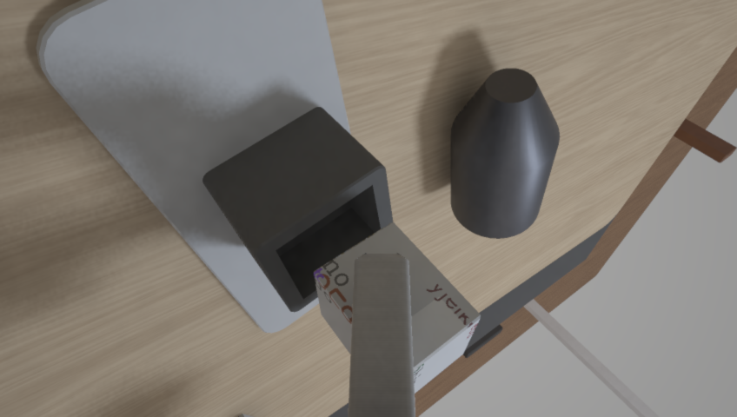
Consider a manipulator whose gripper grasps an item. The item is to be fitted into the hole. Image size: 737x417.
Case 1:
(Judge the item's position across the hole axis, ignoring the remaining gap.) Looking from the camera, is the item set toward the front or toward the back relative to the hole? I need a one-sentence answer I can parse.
It is set toward the back.
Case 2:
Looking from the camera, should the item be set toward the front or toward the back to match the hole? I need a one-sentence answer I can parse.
It should be set toward the front.
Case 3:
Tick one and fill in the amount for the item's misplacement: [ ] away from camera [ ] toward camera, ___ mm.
Away from camera, 2 mm
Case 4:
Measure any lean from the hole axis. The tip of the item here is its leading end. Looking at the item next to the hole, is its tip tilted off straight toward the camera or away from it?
Its tip is tilted off toward the camera.
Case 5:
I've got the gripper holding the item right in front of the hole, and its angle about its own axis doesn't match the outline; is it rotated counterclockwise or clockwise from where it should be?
It's rotated 7° clockwise from where it should be.
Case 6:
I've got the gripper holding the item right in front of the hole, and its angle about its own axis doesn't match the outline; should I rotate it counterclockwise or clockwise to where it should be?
Rotate it 7° counterclockwise.
